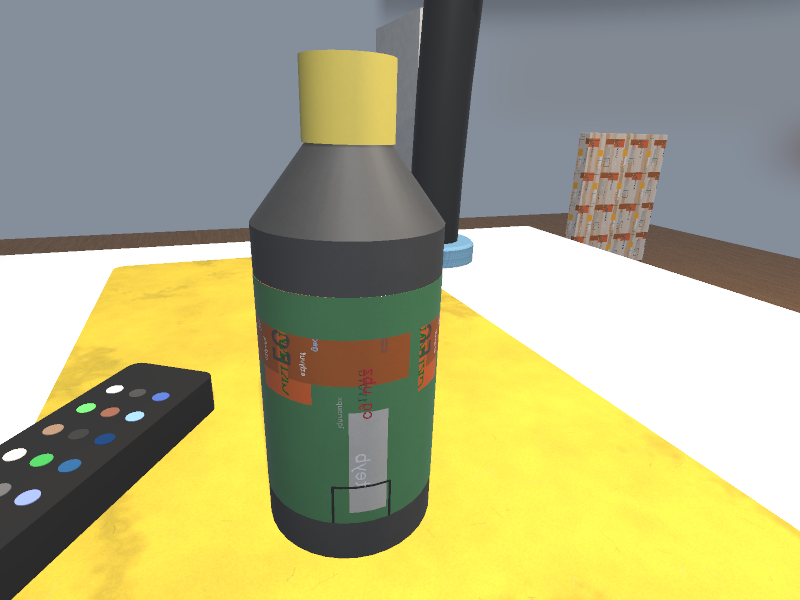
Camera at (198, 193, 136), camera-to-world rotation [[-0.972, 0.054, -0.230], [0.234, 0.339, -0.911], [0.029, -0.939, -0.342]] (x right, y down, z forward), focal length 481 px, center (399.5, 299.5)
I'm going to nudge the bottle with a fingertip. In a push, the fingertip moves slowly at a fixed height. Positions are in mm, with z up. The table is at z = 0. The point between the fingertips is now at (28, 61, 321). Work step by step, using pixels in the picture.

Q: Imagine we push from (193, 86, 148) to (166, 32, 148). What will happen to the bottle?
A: Center of mass: (350, 346)
Path: (298, 56) to (380, 83)
The push is 148 mm up, and the edge of the base is 30 mm past the center of mass.
Tipping takes table friction over about 0.2, and most tables have more.
Answer: It starts to tip over.
